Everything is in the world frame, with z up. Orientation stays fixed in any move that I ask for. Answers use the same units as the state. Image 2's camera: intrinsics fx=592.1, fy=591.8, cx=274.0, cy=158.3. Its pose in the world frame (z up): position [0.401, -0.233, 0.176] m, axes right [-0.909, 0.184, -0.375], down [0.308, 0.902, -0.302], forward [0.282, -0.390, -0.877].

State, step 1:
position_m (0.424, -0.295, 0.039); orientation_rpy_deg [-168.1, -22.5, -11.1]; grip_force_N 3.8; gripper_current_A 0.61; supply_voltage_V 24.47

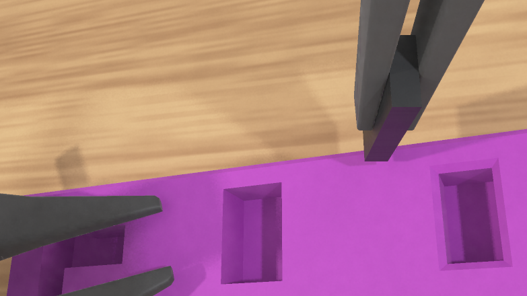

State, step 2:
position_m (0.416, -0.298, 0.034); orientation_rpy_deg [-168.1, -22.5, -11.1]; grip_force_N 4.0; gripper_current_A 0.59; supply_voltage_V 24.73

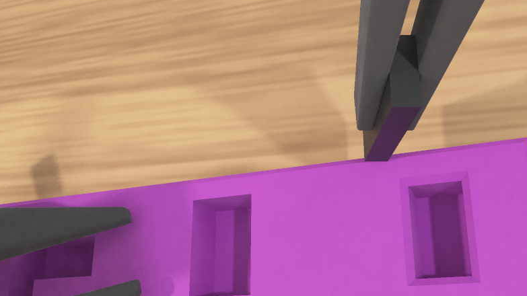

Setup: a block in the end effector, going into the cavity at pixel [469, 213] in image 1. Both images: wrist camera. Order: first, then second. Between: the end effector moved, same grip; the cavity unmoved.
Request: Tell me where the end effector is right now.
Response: (0.416, -0.298, 0.034)

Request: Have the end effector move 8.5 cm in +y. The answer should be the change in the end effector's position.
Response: (0.000, 0.085, 0.000)
